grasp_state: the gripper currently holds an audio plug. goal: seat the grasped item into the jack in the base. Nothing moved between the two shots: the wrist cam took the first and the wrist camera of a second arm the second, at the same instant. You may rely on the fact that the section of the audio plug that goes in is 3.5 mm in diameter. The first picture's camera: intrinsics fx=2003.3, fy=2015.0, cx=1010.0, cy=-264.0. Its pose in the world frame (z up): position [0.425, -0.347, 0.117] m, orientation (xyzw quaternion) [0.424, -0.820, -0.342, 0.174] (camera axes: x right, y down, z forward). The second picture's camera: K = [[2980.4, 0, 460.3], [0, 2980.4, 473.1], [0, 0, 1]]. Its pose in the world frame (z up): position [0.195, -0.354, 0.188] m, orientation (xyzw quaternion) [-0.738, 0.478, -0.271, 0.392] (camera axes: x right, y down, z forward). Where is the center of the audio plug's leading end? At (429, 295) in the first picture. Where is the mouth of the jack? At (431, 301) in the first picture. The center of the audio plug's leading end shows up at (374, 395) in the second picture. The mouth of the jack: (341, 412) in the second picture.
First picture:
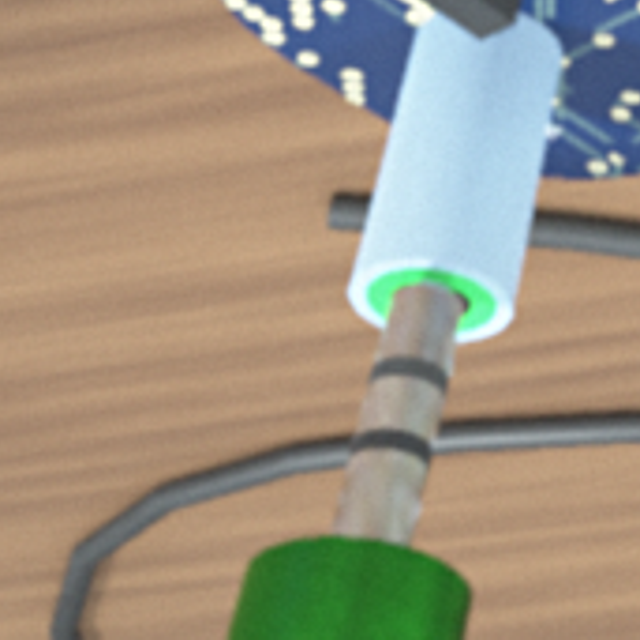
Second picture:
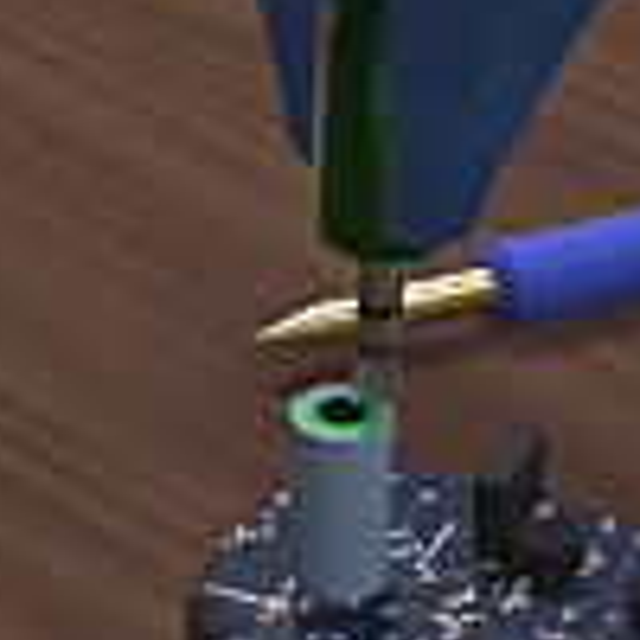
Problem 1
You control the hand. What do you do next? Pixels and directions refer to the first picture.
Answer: Tilt the audio plug's tail end 2° to the far side, pivoting on its leading end. Move the audio plug 3 mm to the far side. Then slide it straight in.
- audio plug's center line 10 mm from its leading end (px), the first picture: (381, 497)
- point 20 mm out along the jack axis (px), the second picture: (342, 178)
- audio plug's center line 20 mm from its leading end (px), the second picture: (387, 160)
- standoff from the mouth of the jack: 1 mm
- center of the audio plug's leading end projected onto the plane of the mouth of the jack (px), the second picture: (374, 407)
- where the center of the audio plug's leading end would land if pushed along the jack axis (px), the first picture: (434, 275)

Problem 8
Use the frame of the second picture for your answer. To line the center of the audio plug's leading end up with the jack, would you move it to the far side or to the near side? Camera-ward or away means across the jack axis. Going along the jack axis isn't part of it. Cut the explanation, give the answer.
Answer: near side

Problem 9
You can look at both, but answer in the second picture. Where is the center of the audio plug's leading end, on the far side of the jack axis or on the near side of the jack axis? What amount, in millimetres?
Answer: far side, 1 mm

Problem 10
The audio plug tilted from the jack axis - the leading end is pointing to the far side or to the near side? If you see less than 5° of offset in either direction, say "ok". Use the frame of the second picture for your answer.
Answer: ok

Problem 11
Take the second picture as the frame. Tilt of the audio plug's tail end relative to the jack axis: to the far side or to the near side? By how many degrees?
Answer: far side, 1°
